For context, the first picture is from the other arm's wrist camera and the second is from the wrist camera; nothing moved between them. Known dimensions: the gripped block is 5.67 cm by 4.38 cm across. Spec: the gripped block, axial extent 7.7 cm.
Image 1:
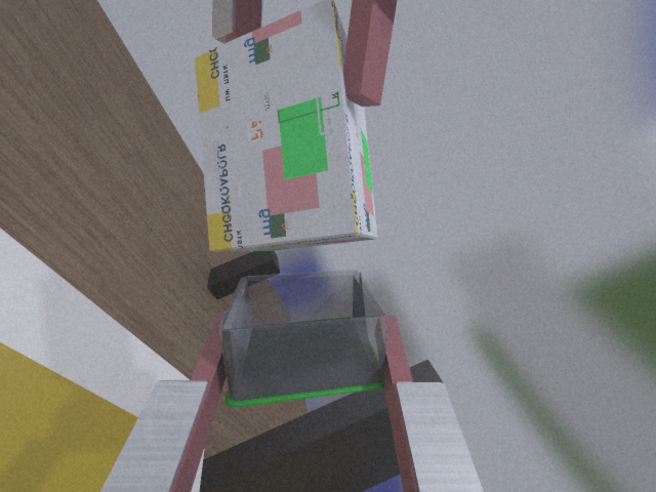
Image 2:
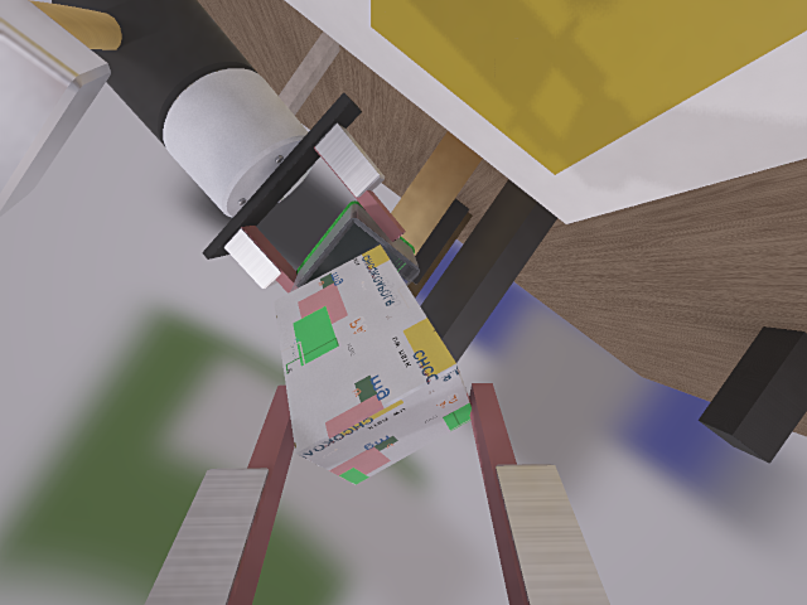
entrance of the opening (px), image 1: (303, 293)
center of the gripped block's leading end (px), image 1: (302, 245)
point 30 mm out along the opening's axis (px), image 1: (301, 229)
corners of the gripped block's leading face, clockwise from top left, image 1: (212, 252), (354, 235), (375, 239), (272, 250)
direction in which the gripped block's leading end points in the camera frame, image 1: [0.10, 0.99, -0.04]
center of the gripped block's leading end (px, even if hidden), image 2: (346, 300)
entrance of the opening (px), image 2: (354, 284)
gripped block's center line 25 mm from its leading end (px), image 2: (360, 333)
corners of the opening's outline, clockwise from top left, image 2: (354, 223), (414, 271), (354, 333), (294, 296)
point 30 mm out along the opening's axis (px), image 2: (353, 310)
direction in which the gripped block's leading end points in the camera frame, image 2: [-0.37, -0.62, 0.69]
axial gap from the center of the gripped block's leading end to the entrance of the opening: 24.3 mm
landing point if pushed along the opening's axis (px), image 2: (348, 280)
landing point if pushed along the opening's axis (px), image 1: (304, 297)

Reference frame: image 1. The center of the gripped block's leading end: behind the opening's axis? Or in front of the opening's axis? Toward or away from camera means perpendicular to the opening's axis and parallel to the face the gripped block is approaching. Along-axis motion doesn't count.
in front

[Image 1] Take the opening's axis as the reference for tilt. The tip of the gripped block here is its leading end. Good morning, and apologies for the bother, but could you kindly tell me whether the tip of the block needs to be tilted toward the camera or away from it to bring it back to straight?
Away

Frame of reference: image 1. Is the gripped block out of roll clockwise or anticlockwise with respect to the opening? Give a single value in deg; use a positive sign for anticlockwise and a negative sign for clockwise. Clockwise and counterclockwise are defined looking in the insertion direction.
-27

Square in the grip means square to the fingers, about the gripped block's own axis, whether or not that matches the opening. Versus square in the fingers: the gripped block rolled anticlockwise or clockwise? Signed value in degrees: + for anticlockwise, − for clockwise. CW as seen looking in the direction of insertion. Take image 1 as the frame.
19

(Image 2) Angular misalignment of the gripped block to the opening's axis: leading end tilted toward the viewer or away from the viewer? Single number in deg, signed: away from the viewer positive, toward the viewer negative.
-9

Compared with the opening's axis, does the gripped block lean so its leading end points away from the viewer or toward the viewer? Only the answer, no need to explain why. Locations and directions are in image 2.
toward
